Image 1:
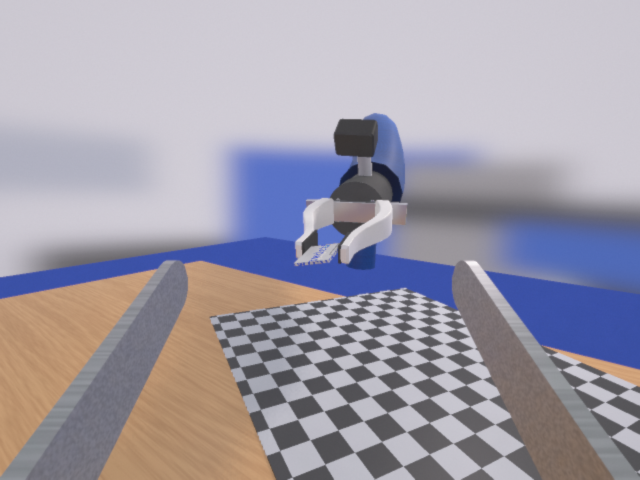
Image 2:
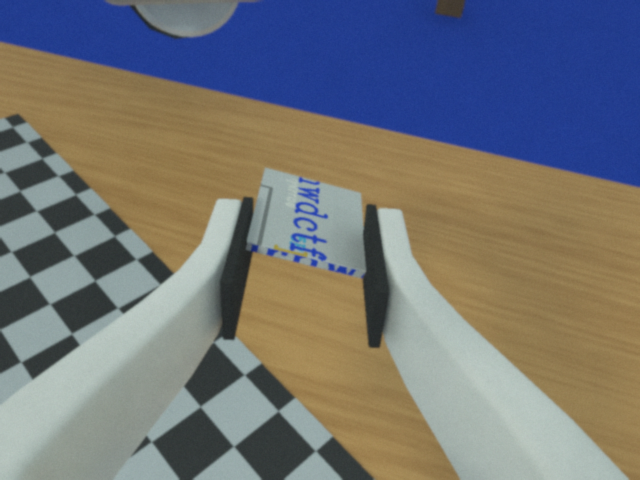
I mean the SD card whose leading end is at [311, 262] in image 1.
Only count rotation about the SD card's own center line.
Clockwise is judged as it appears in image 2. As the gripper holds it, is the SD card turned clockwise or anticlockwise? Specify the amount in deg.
12 degrees clockwise
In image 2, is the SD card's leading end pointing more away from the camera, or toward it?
away
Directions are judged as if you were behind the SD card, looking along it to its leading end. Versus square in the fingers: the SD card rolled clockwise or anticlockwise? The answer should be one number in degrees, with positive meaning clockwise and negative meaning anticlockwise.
12
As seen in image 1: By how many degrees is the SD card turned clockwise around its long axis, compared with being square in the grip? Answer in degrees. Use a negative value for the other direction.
-12
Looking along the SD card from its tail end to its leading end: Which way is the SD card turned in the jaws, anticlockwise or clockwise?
clockwise
